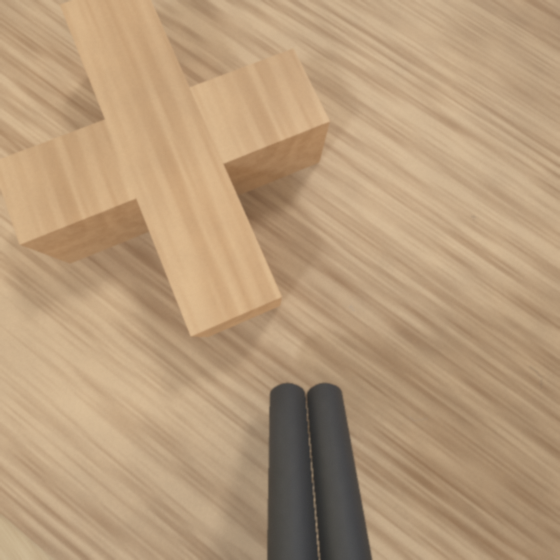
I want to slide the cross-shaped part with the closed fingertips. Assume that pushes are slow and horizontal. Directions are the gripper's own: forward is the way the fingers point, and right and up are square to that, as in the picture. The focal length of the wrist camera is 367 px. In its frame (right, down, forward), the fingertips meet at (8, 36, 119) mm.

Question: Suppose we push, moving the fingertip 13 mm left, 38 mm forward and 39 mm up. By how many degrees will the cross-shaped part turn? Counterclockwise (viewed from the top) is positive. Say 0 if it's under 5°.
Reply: 8

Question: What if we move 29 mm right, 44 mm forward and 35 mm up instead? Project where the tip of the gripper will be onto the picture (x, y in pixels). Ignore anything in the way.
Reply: (381, 231)

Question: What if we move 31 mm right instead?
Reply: (400, 390)

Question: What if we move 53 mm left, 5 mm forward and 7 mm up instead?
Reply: (139, 366)
